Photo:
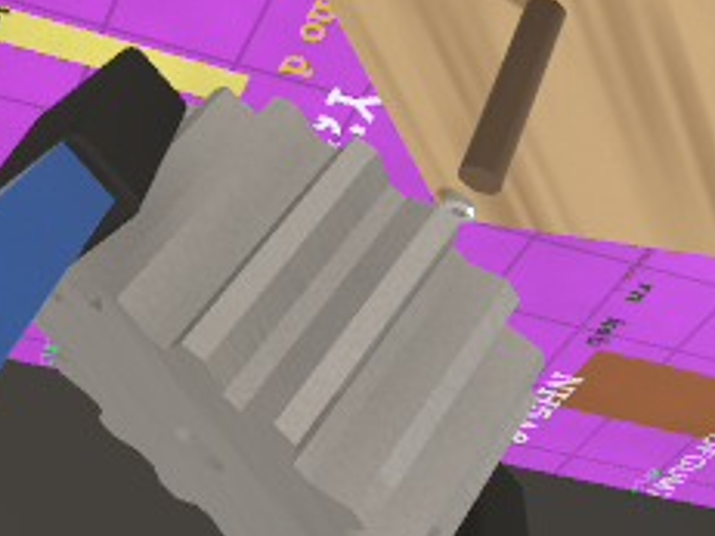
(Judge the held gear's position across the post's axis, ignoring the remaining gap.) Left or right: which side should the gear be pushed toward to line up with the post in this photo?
right
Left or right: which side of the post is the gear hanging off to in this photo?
left
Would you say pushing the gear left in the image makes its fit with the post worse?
Yes
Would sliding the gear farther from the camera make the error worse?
No
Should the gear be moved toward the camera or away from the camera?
away from the camera
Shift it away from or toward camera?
Away
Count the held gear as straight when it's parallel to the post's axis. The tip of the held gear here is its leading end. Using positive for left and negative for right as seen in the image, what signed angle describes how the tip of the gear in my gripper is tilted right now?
-13°
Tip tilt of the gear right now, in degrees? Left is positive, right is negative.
-13°
